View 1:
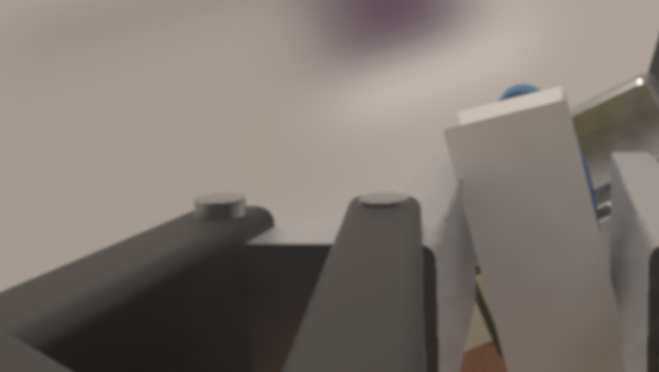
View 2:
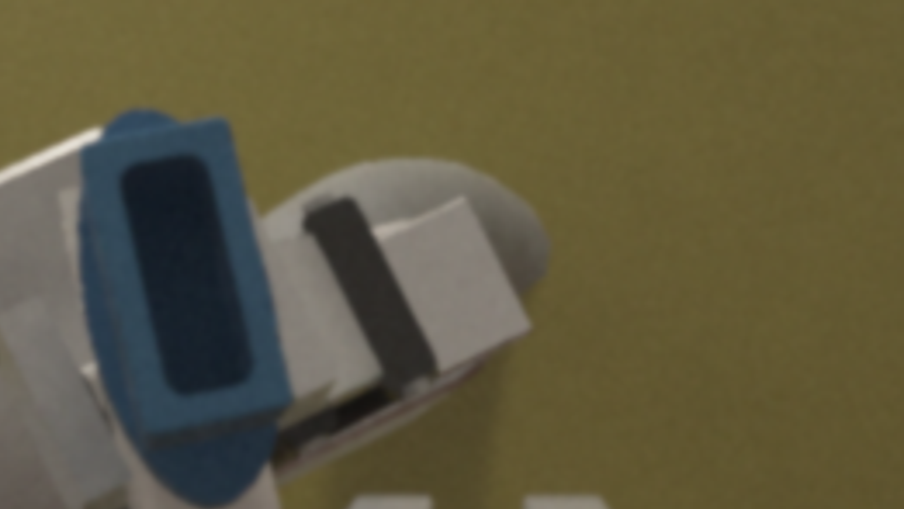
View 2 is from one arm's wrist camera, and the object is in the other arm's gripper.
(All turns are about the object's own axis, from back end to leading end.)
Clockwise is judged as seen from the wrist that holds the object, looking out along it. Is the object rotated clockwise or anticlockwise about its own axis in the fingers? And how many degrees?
Anticlockwise, 14°

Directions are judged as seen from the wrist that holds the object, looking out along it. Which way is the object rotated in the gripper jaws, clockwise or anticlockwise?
Anticlockwise
